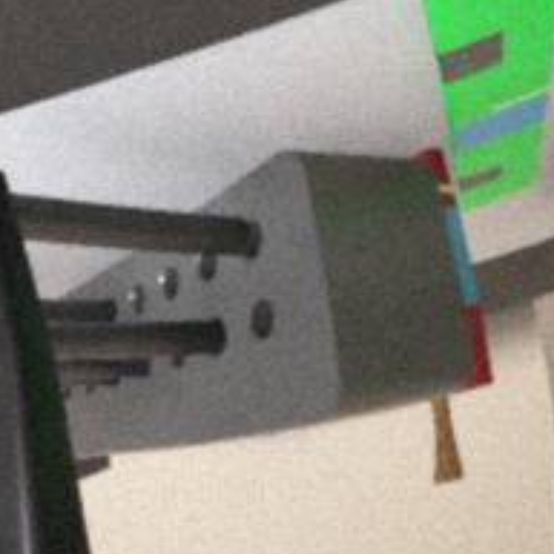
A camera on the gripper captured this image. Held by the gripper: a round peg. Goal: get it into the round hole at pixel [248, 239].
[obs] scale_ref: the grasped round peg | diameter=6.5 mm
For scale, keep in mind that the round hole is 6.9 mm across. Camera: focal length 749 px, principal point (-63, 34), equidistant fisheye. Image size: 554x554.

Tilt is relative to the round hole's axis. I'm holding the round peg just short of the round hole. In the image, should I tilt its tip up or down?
Up
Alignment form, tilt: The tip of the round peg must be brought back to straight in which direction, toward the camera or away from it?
The tip must be brought back 8° toward the camera.
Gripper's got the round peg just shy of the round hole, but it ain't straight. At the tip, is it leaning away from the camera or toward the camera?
Away
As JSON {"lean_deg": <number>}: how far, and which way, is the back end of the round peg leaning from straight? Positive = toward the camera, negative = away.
{"lean_deg": 8}
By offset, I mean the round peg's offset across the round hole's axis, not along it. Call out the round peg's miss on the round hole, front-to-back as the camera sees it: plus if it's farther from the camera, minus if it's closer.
-6.5 mm
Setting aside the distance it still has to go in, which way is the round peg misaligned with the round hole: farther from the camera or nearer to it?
Nearer
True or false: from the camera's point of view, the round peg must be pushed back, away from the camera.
True
